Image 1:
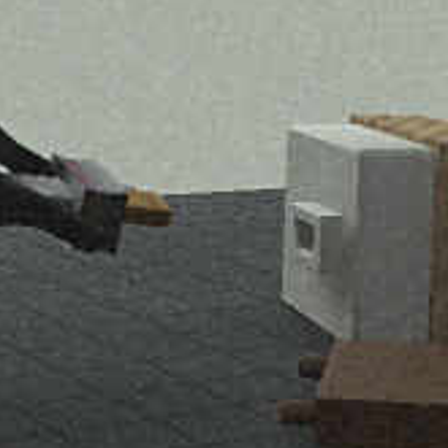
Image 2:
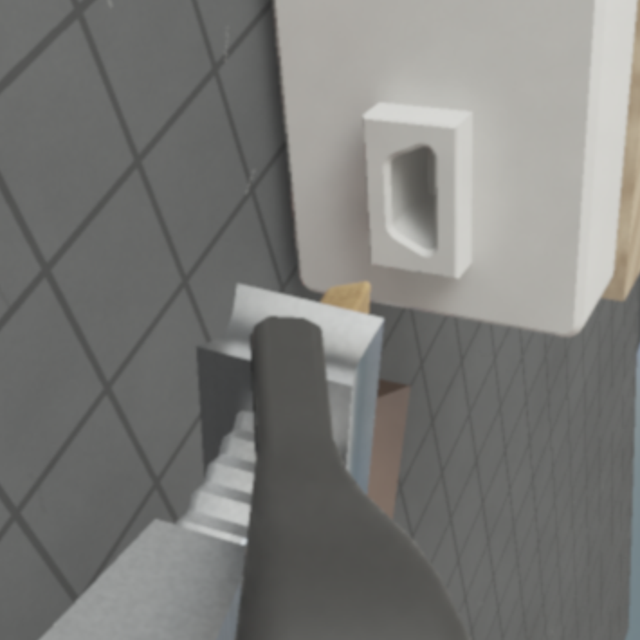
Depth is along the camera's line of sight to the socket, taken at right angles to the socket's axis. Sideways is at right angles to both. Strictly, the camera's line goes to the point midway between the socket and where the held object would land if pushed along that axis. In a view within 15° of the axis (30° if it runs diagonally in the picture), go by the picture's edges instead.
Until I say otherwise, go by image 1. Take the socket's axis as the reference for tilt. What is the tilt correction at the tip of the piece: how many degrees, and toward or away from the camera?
9° toward the camera
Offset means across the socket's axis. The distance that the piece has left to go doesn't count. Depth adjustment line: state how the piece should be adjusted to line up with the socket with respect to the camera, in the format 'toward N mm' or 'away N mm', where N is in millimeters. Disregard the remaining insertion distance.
away 1.4 mm
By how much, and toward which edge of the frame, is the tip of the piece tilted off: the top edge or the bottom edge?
6° toward the bottom edge
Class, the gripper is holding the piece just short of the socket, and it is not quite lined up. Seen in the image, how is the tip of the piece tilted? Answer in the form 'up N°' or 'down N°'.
down 6°
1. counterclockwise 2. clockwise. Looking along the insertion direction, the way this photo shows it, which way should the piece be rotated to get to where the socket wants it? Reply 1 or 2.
1
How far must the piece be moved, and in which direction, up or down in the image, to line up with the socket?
8.6 mm down
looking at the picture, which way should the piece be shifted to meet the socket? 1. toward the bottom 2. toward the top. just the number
1
